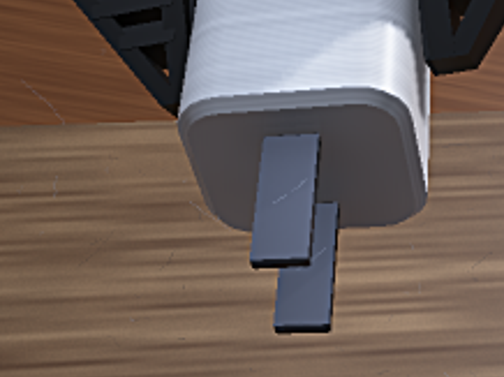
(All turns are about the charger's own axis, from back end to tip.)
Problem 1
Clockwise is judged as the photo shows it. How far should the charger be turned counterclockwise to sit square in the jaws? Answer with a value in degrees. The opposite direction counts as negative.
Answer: 6
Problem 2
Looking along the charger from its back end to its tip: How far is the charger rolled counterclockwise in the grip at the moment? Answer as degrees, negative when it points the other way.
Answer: 6
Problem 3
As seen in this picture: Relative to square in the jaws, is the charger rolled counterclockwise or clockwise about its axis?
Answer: clockwise
